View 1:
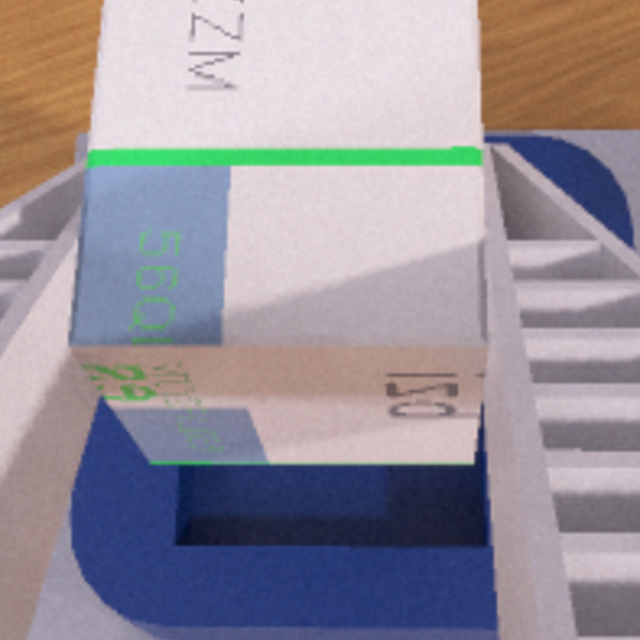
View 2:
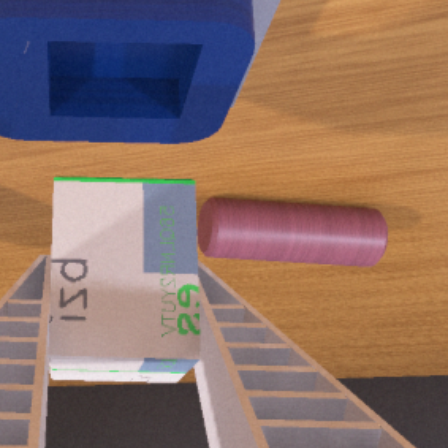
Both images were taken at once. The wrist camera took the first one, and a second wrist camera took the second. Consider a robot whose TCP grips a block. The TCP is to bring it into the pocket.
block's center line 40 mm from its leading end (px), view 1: (284, 154)
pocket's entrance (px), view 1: (332, 389)
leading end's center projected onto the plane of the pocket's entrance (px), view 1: (332, 392)
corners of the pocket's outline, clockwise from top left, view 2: (47, 40), (203, 44), (179, 119), (49, 116)
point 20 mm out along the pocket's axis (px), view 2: (119, 154)

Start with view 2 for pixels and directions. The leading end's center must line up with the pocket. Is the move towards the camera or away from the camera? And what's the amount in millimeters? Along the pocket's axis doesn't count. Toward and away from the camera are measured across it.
0 mm
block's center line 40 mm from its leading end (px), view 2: (118, 366)
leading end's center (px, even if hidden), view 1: (315, 309)
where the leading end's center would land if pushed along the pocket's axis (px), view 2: (119, 82)

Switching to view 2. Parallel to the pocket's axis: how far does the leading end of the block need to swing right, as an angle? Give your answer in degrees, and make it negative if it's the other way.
0
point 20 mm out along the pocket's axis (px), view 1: (323, 342)
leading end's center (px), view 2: (119, 202)
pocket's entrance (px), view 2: (119, 83)
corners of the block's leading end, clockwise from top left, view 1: (179, 173), (460, 172), (466, 460), (158, 458)
